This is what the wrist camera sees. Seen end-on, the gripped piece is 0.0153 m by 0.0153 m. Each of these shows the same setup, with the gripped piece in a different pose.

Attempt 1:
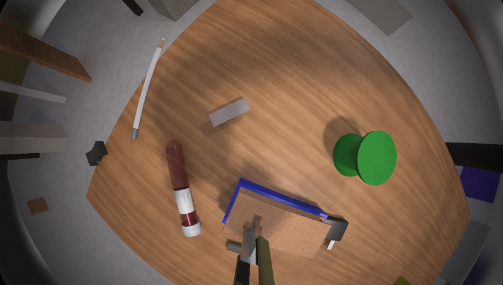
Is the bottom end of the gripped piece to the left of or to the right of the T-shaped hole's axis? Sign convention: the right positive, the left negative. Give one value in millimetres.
-0.4
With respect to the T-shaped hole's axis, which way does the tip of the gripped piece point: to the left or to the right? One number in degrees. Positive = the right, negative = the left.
0.1
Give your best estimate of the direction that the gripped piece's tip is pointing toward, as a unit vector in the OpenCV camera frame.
[0.00, 0.00, 1.00]

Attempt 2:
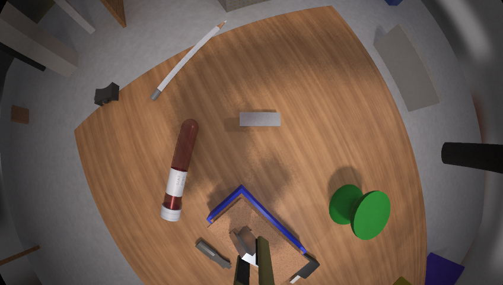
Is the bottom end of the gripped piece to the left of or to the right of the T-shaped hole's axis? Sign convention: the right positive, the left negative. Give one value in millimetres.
-1.3
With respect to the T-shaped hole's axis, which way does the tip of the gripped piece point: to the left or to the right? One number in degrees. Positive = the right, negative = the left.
-14.2
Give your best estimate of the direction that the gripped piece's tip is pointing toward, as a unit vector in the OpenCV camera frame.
[-0.31, 0.12, 0.94]

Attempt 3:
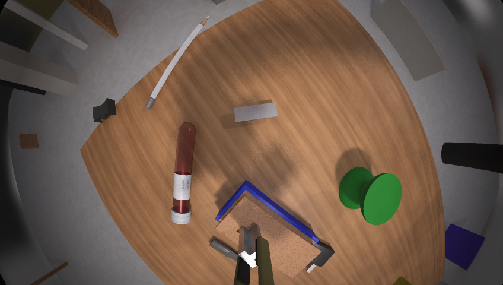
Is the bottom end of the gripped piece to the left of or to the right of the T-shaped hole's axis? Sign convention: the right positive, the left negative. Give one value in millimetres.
1.4
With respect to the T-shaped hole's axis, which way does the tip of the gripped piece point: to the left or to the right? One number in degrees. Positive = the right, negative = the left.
-3.1
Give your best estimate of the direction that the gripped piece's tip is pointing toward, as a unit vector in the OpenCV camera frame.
[-0.06, 0.06, 1.00]

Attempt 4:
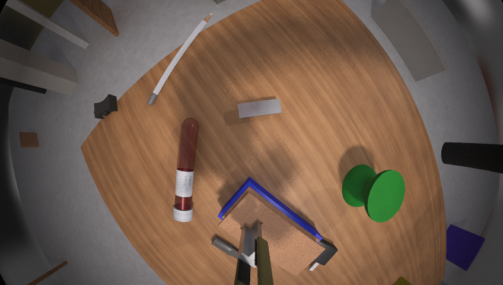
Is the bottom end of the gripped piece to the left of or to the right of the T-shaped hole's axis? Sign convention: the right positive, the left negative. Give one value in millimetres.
0.0
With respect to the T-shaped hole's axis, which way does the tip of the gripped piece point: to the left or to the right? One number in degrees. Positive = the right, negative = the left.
0.0
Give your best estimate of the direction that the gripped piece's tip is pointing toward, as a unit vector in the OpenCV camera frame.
[0.00, 0.00, 1.00]
